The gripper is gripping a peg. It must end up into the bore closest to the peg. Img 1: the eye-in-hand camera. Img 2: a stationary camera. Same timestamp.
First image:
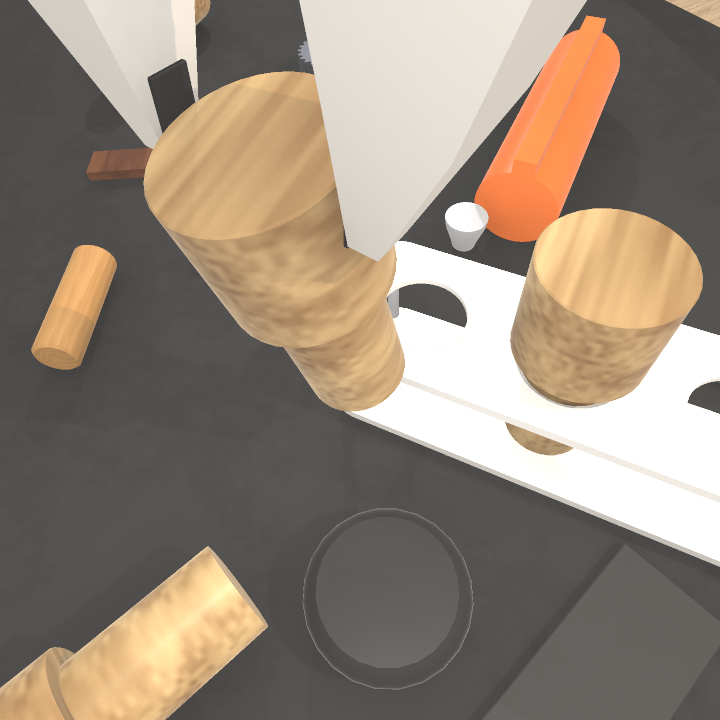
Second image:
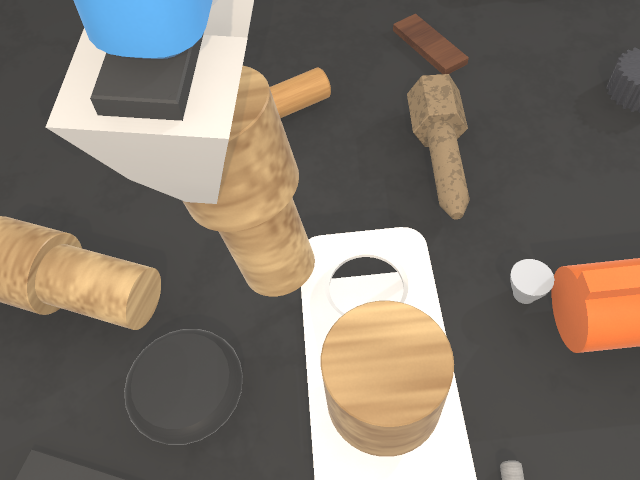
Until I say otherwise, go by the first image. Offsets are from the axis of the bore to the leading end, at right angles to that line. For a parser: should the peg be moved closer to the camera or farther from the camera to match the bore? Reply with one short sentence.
It should be moved farther from the camera.

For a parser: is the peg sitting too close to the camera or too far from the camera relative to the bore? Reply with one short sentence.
It is too close to the camera.

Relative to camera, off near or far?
Near

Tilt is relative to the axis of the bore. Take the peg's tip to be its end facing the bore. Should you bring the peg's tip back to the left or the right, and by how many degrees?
The left, 9°

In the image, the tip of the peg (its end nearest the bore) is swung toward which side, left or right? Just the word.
right

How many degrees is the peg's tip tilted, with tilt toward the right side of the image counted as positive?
9°

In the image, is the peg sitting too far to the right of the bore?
No

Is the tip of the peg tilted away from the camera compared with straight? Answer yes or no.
yes

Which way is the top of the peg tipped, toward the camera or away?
toward
